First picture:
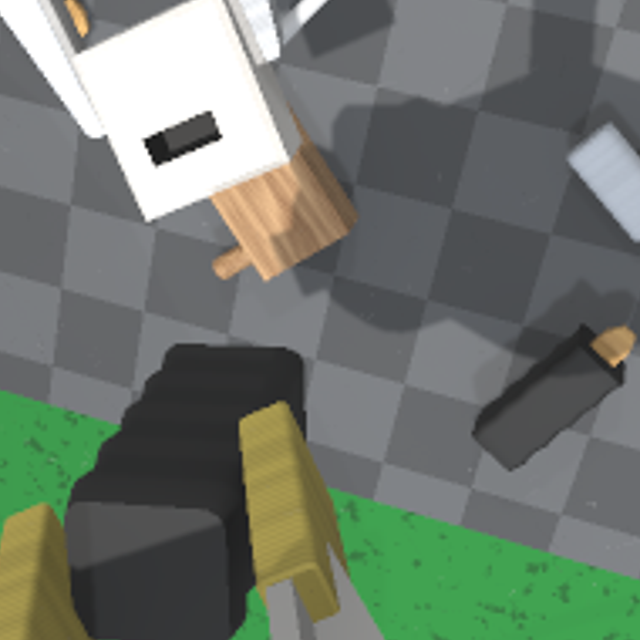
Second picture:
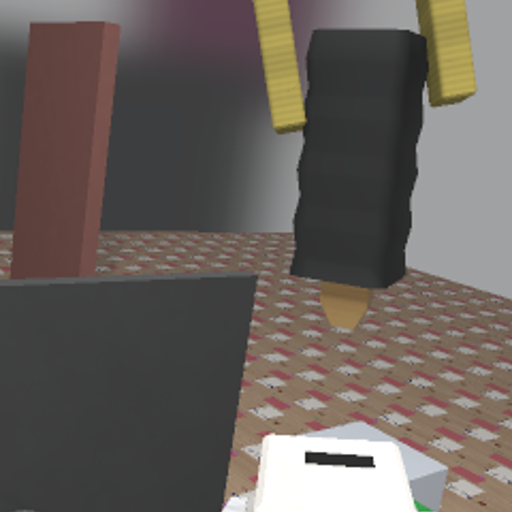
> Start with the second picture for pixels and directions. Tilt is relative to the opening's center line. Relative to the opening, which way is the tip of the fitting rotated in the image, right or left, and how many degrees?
Left, 2 degrees
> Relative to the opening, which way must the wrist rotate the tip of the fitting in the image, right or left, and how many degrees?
Right, 2 degrees
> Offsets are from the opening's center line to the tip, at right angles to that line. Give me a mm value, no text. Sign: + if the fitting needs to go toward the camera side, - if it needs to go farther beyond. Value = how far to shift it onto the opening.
36.1
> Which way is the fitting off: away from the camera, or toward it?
away
